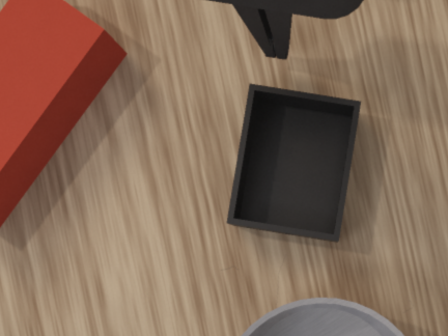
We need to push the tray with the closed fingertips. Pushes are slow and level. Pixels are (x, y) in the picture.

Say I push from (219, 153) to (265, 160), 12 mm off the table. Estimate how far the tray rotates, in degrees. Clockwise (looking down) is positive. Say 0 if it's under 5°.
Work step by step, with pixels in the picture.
In the picture, it goes mostly right.
The center of mass is at (295, 166).
The push's line passes through the center of mass.
Pushing right, through the center of mass, slides it with almost no turn.
Answer: 0
